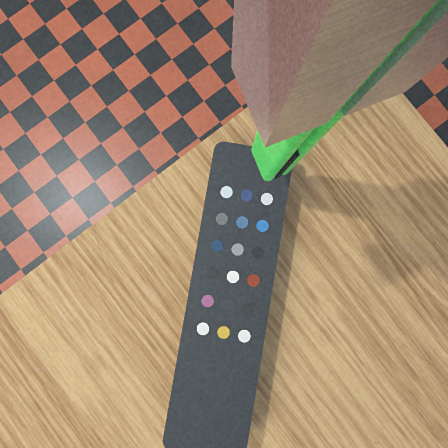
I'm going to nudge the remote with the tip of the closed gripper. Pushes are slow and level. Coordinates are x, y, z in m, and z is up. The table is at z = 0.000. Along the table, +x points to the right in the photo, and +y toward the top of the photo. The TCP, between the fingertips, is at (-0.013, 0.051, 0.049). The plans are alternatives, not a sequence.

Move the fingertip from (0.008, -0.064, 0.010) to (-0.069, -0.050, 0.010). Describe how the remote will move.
It slides, and turns clockwise by about 35° (seen from above).

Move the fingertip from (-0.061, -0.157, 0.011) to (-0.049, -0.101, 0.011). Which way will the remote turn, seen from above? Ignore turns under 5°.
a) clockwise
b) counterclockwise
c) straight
c

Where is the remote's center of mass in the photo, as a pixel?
(229, 294)

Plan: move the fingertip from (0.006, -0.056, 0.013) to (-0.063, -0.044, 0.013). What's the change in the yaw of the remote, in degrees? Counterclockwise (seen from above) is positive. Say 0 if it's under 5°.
-34

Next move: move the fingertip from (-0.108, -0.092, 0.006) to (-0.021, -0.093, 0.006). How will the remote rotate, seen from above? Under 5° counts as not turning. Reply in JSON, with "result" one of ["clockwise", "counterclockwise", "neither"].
{"result": "counterclockwise"}

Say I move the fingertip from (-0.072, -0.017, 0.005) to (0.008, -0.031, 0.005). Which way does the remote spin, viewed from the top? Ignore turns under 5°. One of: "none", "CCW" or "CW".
CCW

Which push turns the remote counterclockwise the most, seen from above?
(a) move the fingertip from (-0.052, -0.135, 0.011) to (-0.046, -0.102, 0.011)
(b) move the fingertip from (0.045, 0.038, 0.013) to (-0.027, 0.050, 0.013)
(b)

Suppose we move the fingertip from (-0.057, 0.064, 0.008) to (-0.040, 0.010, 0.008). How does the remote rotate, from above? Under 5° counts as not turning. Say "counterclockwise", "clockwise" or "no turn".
clockwise

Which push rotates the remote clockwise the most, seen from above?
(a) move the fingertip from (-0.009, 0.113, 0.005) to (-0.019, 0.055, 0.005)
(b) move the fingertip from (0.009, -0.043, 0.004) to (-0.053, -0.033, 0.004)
(b)
